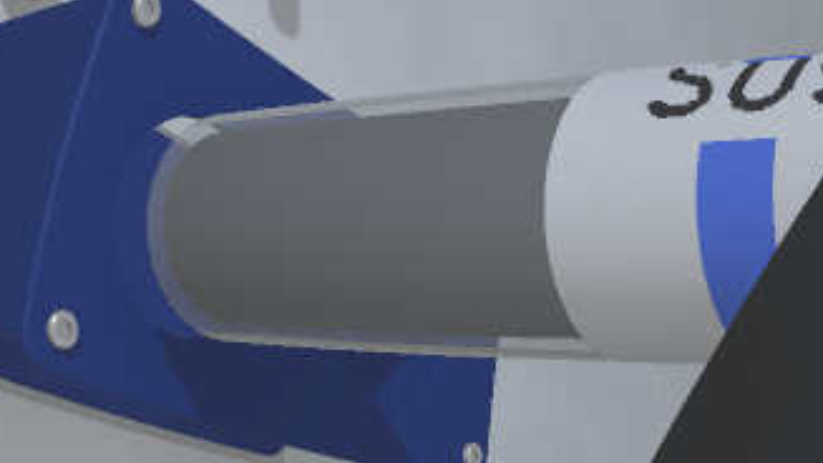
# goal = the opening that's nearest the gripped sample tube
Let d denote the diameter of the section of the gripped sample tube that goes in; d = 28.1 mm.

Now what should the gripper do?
It's lined up and straight, so guide it straight in.
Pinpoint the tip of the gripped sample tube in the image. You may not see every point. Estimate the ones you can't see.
[225, 227]
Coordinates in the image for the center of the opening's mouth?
[196, 228]
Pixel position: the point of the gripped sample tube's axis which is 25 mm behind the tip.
[345, 225]
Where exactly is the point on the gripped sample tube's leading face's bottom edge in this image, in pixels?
[231, 328]
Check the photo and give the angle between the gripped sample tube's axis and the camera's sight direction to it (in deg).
37°
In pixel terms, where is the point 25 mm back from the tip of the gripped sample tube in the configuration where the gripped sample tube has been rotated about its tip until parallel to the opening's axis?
[345, 225]
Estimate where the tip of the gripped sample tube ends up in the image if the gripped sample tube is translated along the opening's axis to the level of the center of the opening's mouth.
[195, 228]
